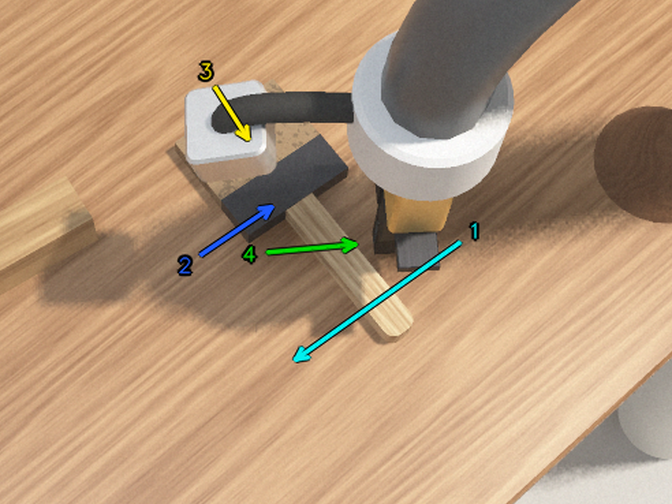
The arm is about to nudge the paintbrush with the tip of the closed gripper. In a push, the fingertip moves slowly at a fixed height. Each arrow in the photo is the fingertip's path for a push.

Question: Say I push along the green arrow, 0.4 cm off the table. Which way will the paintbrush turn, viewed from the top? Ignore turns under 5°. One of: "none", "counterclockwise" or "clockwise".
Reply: counterclockwise
